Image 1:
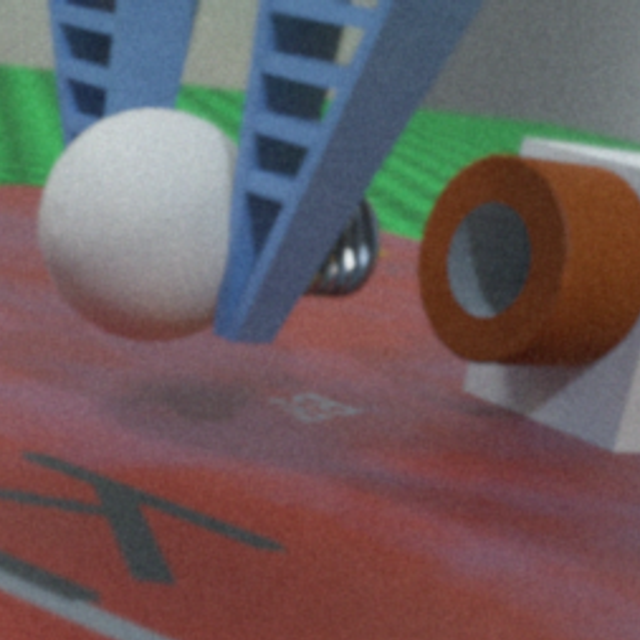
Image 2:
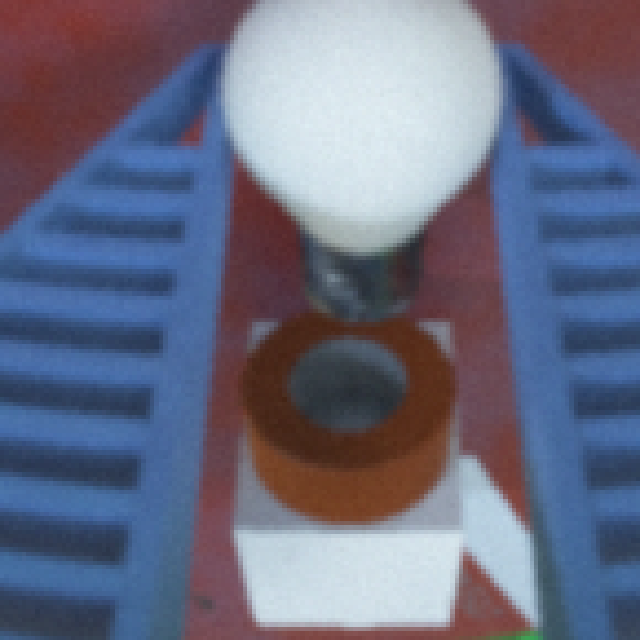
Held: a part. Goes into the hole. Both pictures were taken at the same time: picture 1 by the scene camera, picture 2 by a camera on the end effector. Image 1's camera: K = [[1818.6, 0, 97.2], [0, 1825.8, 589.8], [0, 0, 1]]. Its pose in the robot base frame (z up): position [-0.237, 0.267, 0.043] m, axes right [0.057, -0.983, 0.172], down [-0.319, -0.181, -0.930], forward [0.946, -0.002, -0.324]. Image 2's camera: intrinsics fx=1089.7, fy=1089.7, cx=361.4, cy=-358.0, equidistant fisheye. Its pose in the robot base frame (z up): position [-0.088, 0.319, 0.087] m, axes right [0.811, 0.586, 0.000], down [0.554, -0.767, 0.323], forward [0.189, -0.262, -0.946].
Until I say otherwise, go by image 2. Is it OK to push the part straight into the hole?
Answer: No. Shift the part 1.6 mm to the left. Then guide it straight in.
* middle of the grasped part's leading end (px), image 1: (347, 244)
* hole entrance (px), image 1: (488, 259)
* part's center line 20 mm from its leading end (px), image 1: (200, 231)
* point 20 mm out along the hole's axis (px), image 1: (357, 248)
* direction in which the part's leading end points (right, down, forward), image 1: [0.83, -0.04, 0.56]
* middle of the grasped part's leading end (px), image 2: (361, 279)
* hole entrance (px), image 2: (348, 383)
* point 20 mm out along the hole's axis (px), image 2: (345, 280)
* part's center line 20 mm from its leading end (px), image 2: (361, 141)
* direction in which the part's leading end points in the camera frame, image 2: [0.00, 0.95, 0.32]
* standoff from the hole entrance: 20.3 mm
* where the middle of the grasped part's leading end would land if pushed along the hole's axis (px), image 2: (362, 384)
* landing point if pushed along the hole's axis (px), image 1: (479, 255)
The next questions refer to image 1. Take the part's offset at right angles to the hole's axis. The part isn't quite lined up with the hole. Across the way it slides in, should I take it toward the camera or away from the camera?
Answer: toward
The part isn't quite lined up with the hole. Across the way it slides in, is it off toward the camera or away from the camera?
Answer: away
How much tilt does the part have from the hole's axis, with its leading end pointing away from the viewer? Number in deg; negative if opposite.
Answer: 0
